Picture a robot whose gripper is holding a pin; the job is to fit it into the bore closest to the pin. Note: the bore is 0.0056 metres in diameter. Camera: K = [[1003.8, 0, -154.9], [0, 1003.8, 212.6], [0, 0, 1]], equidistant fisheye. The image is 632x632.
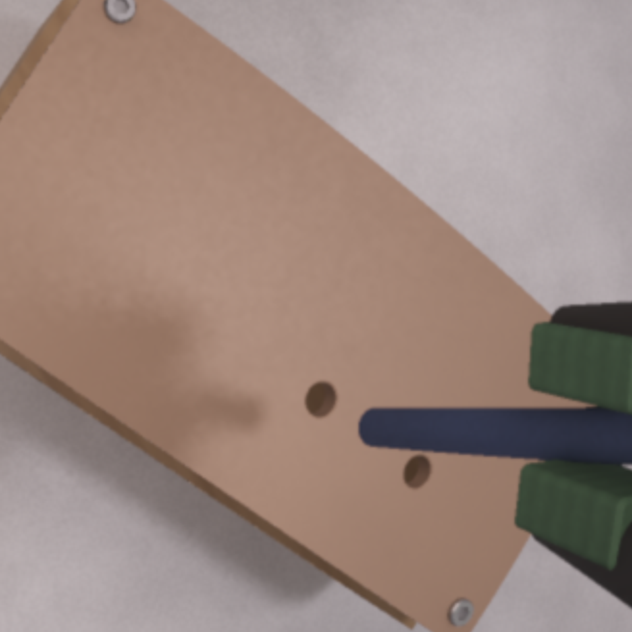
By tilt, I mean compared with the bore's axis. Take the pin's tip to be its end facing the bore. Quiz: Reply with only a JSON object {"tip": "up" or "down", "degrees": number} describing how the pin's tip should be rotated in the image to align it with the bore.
{"tip": "up", "degrees": 7}

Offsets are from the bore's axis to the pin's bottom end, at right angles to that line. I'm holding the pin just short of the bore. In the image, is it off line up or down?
down

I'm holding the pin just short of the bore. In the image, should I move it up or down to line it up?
up

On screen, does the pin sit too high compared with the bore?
No

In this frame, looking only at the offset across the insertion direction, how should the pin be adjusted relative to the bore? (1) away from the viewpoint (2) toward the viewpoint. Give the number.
1

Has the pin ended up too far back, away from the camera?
No

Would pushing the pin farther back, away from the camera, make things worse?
No
